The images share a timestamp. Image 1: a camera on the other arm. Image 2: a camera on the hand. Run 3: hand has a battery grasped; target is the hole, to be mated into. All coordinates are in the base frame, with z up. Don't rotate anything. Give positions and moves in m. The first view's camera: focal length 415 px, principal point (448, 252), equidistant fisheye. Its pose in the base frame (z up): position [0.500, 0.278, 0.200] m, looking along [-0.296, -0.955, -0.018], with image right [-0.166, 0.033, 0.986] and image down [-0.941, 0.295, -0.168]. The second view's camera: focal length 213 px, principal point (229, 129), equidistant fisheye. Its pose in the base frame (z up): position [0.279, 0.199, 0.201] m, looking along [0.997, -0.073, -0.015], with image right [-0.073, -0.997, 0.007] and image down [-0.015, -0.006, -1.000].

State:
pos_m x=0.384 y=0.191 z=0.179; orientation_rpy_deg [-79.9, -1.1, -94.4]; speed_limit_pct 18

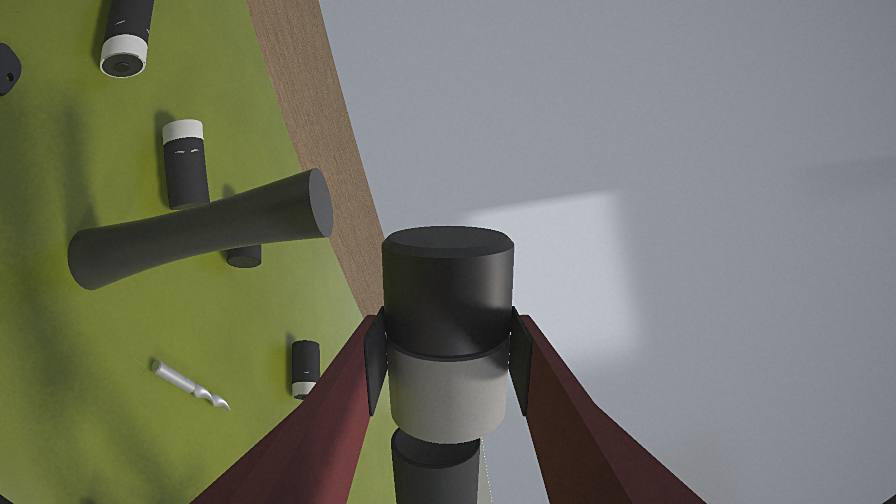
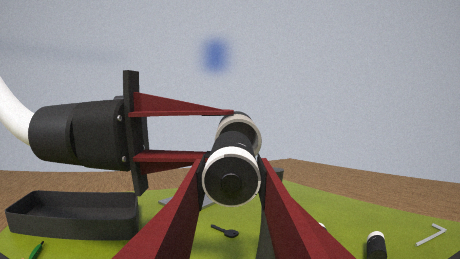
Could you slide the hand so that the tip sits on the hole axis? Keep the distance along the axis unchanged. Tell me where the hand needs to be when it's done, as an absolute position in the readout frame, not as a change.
x=0.383 y=0.187 z=0.183
